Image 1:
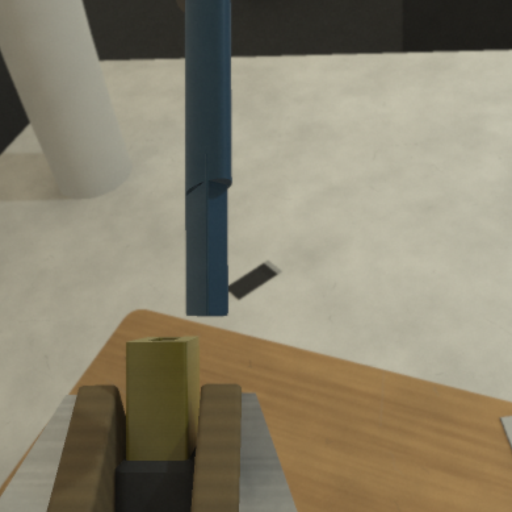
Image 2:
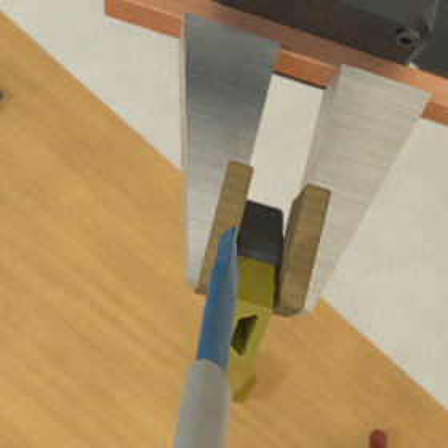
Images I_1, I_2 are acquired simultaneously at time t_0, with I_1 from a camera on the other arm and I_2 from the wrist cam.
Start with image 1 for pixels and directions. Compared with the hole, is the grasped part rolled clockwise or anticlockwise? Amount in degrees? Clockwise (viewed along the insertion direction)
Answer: 20° anticlockwise
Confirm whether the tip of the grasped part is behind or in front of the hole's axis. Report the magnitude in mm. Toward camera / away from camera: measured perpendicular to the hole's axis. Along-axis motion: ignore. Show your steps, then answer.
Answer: Image 1: tip at (208,316), hole at (165,339)
Image 2: tip at (228,250), hole at (242,334)
Let g be the gap along the axis, d the offset away from image 1's camera, and s the offset to the right in image 1
s ≈ 5.6 mm
In image 1 it looks 2.5 mm out along the axis: 1.0 g + 0.04 d = 2.5
In image 2 it looks -14.9 mm out along the axis: 0.62 g + 0.78 d - 0.06 s = -14.9
Solving: g = 3.4 mm, d = -21.3 mm
So: 21.3 mm in front
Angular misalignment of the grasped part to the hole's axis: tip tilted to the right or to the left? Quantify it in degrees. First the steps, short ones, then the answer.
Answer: Tip at (208,316)
30 mm back along its center line: (207,61)
If it were straight, that would be at (204,61)
The difference has a component of 2.4 px to the right
At about 8.43 px/mm, that's 2.4 / 8.43 = 0.3 mm
Its back end leans asin(0.3 / 30) = 1° that way, so its tip points to the left
So: 1° left
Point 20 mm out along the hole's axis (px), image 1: (164,204)
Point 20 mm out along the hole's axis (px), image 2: (236,401)
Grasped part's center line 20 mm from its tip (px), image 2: (219,316)
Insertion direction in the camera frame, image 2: [0.05, -0.67, 0.74]
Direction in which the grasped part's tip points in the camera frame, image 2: [0.05, -0.67, 0.74]
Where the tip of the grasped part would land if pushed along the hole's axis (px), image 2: (230,240)
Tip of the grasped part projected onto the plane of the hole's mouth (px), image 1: (208,346)
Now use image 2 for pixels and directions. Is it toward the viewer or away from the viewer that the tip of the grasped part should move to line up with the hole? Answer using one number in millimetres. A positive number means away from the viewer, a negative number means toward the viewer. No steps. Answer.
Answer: 21.8
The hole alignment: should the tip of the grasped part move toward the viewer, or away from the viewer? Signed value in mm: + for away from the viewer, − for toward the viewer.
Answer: 21.8
